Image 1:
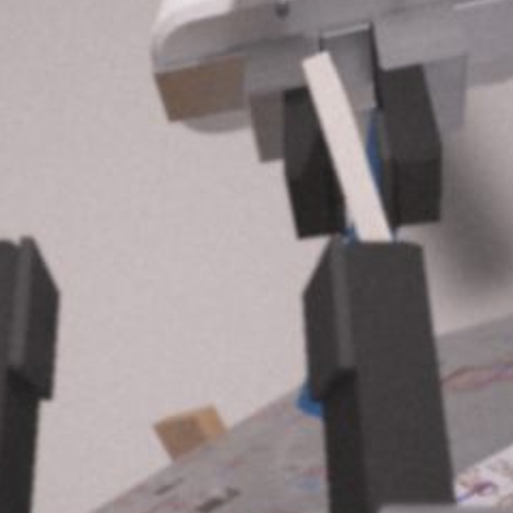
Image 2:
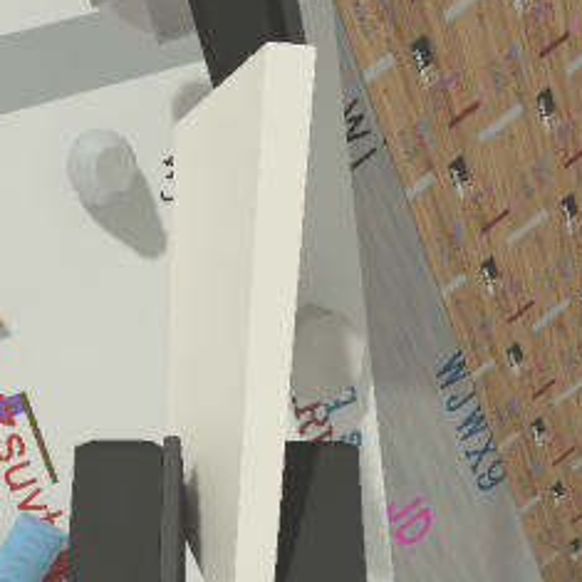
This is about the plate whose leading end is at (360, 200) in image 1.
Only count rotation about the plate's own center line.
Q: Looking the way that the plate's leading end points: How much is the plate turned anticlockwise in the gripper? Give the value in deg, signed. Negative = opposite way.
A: -11.6

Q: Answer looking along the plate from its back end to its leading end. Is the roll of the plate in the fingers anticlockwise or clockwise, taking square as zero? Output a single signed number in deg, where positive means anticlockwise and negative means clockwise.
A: -11.6

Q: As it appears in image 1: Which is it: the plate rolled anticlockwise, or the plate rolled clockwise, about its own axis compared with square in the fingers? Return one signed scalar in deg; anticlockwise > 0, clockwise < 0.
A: 11.6

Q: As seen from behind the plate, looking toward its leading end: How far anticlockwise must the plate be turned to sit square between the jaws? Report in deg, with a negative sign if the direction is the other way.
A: 11.6
